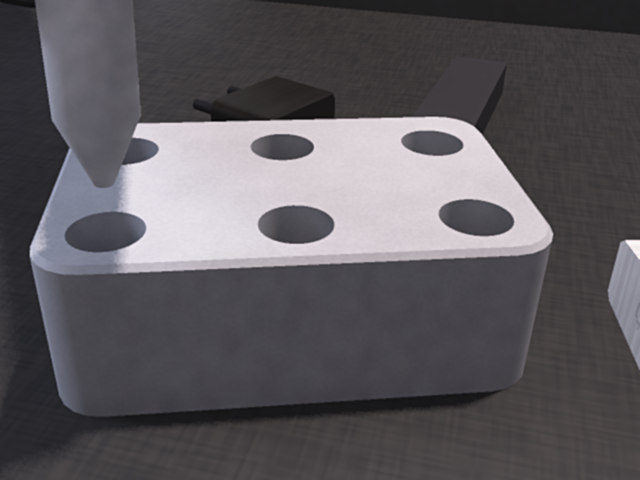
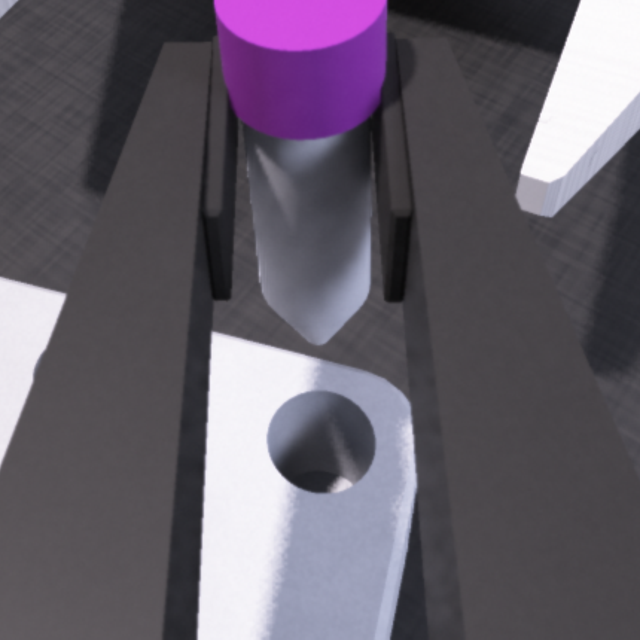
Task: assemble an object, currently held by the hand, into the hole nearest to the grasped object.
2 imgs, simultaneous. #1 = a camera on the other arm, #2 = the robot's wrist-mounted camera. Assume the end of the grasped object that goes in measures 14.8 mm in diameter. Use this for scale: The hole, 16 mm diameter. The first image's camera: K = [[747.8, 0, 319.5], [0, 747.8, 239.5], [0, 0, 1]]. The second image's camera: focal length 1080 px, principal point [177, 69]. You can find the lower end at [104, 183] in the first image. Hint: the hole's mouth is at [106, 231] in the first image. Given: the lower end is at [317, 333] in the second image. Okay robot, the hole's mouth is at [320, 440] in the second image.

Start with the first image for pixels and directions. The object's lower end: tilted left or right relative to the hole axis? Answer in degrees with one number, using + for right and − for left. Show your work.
Lower end at [104, 183]
30 mm back along its center line: [86, 18]
If it were straight, that would be at [80, 17]
The difference has a component of 5.8 px right
At about 6.46 px/mm, that's 5.8 / 6.46 = 0.9 mm
Its top leans asin(0.9 / 30) = 2° that way, so its lower end points left
Answer: -2
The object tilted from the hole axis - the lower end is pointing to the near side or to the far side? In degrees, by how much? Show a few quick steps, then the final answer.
Lower end at [104, 183]
30 mm back along its center line: [86, 18]
If it were straight, that would be at [80, 17]
The difference has a component of 1.5 px to the near side
At about 1.67 px/mm, that's 1.5 / 1.67 = 0.9 mm
Its top leans asin(0.9 / 30) = 2° that way, so its lower end points to the far side
Answer: Far side, 2 degrees
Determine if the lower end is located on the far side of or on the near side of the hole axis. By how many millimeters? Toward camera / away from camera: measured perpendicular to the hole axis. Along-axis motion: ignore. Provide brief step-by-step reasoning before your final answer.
The first image: lower end at [104, 183], hole at [106, 231]
The second image: lower end at [317, 333], hole at [320, 440]
Let g be the gap along the axis, d the offset away from the first image's camera, and s the offset to the right in the first image
s ≈ 0.9 mm
In the first image it looks 8.7 mm out along the axis: 0.87 g + 0.5 d = 8.7
In the second image it looks 14.5 mm out along the axis: 0.43 g - 0.9 d + 0.05 s = 14.5
Solving: g = 15.1 mm, d = -8.9 mm
Answer: Near side, 8.9 mm
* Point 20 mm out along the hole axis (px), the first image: [92, 139]
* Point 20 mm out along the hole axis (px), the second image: [320, 372]
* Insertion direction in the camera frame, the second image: [0.09, 0.70, 0.71]
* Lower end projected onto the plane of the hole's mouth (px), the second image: [317, 385]
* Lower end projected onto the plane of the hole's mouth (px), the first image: [114, 252]
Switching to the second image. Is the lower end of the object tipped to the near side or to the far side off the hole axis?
Near side
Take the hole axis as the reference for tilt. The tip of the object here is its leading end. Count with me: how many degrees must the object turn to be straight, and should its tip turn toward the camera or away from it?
2 degrees, away from the camera.
